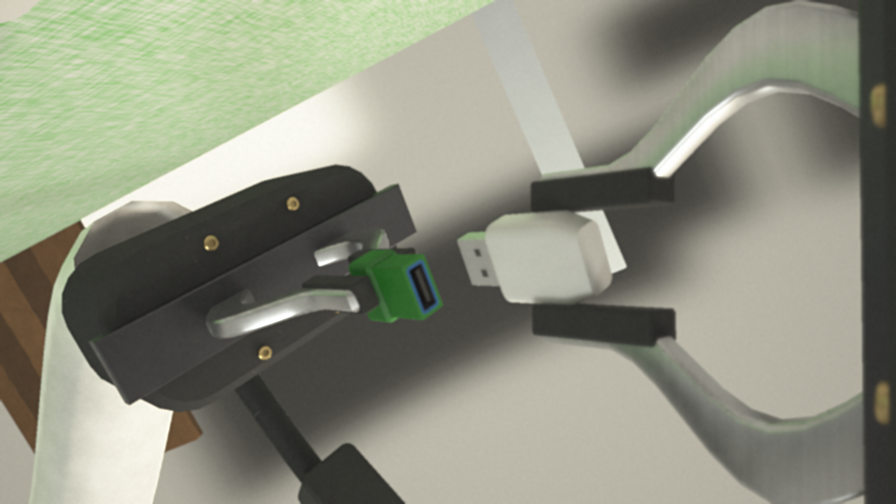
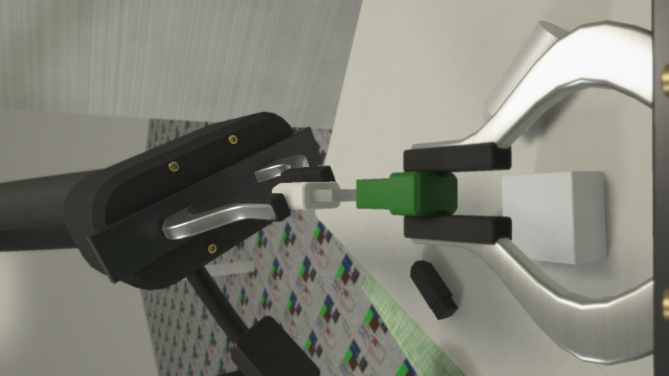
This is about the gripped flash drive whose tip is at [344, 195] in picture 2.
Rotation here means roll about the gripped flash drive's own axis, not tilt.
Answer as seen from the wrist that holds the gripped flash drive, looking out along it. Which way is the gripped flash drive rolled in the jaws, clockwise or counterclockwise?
Counterclockwise
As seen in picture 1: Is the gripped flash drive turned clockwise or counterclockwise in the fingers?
Counterclockwise
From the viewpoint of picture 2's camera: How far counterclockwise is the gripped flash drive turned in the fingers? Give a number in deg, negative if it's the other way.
-25
